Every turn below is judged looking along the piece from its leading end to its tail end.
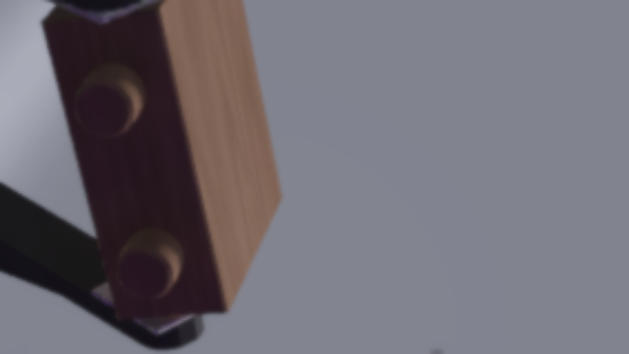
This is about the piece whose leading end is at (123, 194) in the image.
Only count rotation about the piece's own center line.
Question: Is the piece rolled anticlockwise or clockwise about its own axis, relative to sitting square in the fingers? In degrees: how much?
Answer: 4 degrees anticlockwise
